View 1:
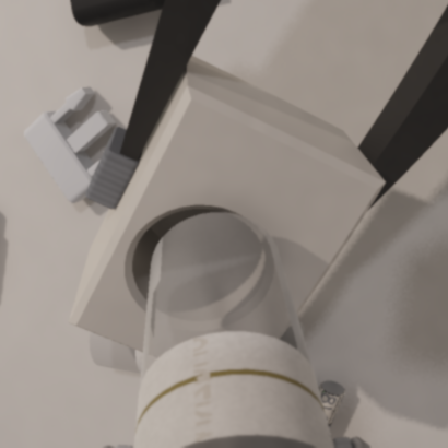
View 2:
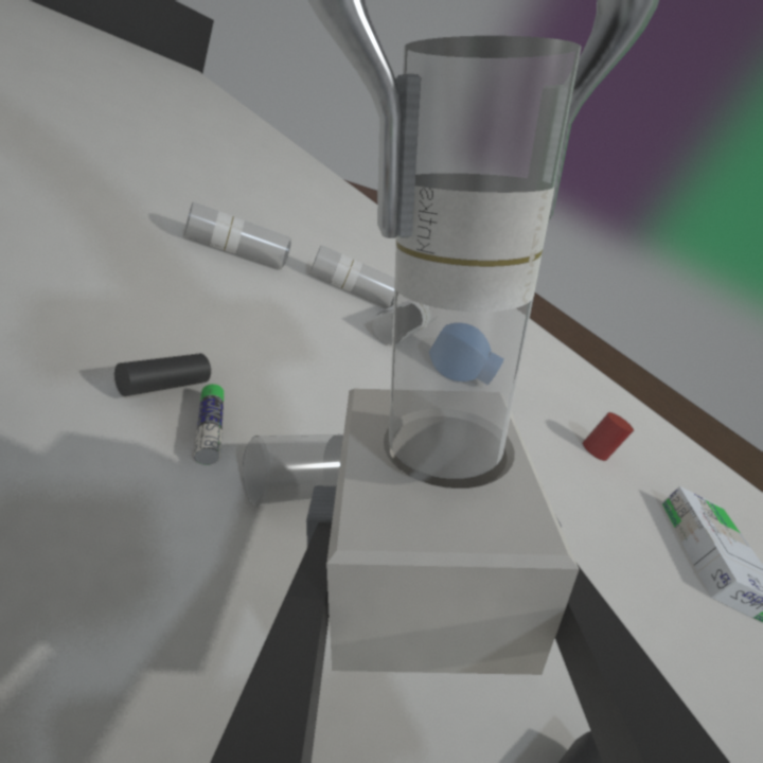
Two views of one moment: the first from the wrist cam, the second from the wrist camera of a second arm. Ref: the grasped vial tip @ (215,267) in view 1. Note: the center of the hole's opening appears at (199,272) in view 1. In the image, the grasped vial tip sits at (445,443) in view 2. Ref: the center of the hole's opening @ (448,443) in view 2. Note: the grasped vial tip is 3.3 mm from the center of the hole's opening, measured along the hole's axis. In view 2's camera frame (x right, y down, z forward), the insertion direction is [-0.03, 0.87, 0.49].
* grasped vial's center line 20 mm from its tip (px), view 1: (221,324)
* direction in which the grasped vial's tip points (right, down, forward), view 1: [0.01, -0.32, 0.95]
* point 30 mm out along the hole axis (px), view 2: (461,336)
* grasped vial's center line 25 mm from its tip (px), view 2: (455,351)
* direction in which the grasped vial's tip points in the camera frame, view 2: [-0.02, 0.87, 0.50]
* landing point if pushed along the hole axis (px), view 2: (443,454)
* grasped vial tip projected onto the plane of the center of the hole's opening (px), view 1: (215,259)
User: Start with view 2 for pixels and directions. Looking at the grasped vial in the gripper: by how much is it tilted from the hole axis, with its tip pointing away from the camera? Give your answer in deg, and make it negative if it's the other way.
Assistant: 0
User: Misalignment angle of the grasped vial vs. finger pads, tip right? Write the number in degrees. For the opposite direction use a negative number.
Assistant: 0
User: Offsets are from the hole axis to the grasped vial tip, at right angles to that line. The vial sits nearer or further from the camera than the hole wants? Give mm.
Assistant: Nearer, 4.6 mm.
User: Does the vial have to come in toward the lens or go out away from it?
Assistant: out
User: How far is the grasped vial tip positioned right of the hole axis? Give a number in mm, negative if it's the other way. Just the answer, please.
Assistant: -0.8
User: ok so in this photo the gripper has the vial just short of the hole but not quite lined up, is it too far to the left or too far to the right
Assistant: too far to the left
